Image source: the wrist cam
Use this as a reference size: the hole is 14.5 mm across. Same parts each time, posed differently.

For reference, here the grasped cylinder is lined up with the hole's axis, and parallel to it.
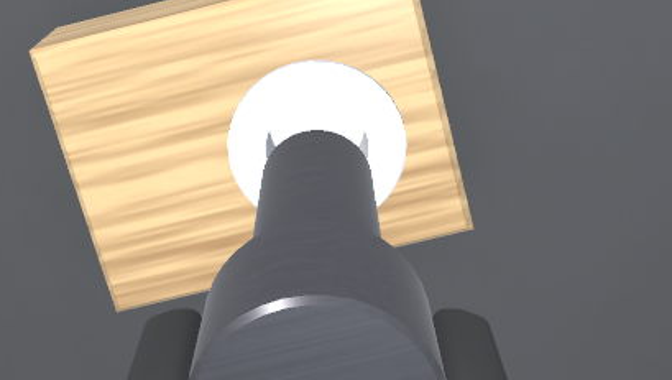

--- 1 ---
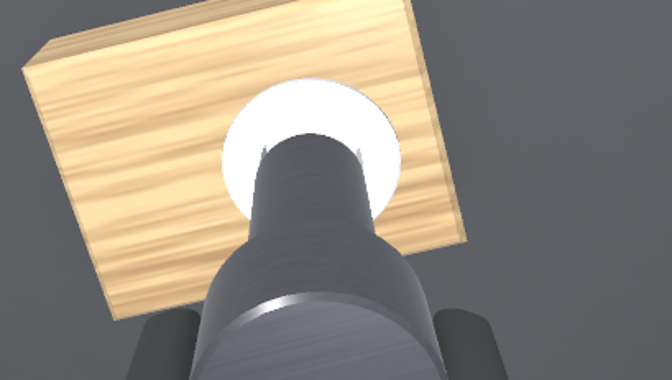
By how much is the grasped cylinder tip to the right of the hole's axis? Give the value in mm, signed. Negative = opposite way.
-0.1
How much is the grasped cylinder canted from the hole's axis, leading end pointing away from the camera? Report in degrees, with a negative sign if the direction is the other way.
4
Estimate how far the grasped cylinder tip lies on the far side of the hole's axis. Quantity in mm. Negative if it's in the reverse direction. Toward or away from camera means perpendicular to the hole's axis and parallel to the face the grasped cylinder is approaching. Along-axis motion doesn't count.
-2.4
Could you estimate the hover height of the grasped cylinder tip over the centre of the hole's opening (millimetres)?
9.8 mm

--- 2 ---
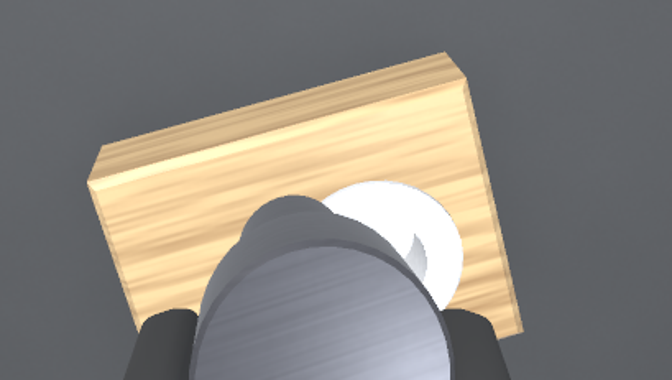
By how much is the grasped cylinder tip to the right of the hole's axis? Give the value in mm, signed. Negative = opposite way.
-10.6
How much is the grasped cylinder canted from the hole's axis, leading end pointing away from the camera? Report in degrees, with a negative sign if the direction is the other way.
17
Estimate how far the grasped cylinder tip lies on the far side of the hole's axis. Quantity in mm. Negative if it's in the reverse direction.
-10.7
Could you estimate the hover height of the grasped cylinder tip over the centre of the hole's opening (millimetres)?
9.3 mm

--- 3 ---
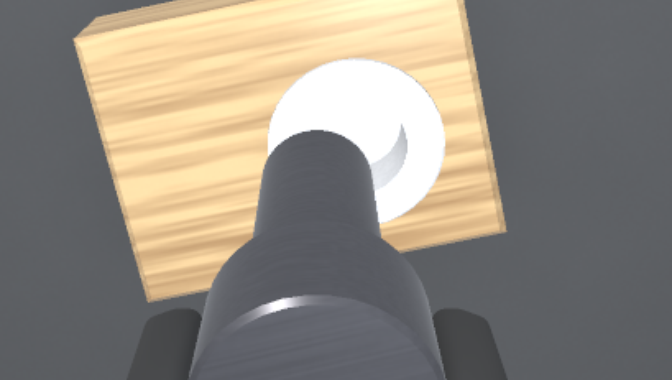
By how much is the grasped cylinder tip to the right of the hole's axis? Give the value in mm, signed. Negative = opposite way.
-5.5
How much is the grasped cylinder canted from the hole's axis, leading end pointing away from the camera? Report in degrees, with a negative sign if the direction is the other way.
0
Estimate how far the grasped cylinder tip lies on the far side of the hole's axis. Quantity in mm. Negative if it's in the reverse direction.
-0.4
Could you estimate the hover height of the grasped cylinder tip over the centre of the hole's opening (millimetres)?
11.0 mm

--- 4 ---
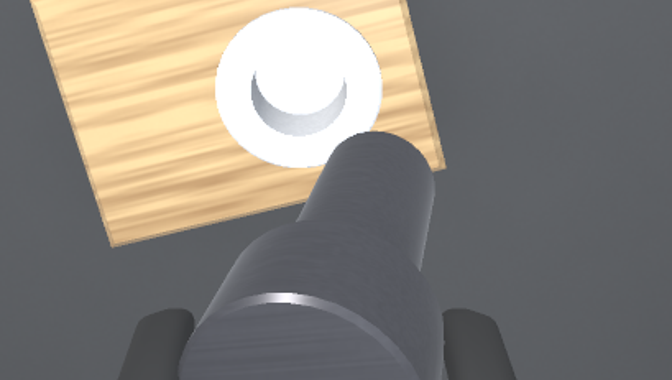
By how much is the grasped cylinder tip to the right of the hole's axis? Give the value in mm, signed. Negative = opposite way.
10.2
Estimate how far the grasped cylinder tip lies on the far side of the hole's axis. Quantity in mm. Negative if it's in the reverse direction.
5.7
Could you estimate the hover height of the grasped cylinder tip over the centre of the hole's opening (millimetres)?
19.9 mm

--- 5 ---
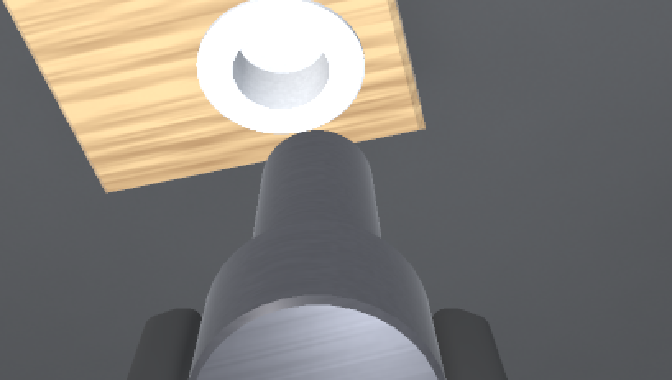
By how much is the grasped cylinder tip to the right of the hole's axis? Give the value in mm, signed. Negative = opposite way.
5.0
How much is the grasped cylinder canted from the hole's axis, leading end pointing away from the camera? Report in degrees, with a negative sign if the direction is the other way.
19
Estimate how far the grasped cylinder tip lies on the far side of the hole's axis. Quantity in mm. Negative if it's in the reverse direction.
1.5
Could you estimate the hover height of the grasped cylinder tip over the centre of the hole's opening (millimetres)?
20.9 mm

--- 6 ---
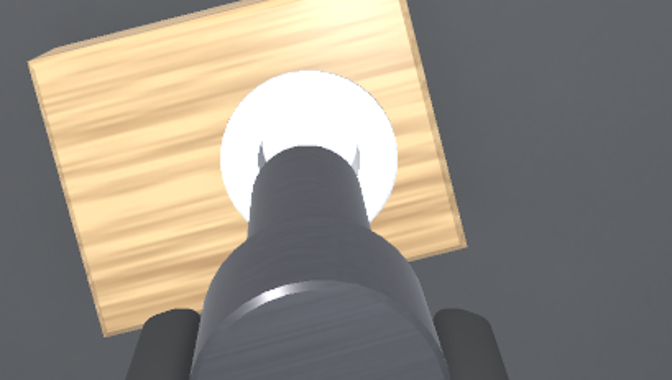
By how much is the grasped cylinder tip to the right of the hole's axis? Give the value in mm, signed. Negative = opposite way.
-0.1
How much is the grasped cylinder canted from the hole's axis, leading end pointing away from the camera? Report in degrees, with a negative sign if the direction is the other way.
-3
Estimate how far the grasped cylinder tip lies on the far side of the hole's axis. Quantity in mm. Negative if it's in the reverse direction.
1.7
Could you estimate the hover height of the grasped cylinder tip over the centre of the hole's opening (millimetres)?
10.6 mm
